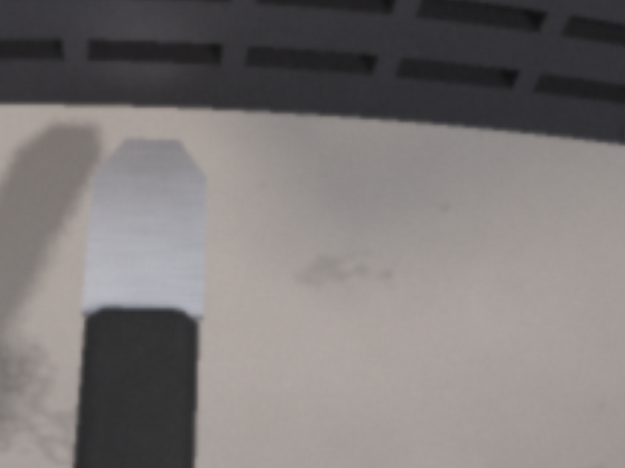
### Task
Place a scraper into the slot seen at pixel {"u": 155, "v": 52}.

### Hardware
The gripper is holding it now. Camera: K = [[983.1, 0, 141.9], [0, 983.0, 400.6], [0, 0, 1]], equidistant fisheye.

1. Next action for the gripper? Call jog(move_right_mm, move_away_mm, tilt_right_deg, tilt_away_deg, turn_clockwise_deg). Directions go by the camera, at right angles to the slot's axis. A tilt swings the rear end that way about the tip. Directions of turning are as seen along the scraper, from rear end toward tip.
jog(0.7, -14.2, 3, -5, 5)
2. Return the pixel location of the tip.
(151, 140)
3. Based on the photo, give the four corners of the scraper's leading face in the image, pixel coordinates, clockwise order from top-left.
(125, 138), (178, 139), (178, 142), (125, 141)
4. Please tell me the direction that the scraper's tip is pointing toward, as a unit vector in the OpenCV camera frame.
[0.05, -0.93, 0.35]
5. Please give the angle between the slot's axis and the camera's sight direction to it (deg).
44°
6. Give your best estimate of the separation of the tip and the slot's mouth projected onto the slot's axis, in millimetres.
7 mm
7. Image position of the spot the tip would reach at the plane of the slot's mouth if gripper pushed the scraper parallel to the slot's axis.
(151, 110)
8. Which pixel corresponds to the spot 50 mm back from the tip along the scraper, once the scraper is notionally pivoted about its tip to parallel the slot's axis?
(155, 404)
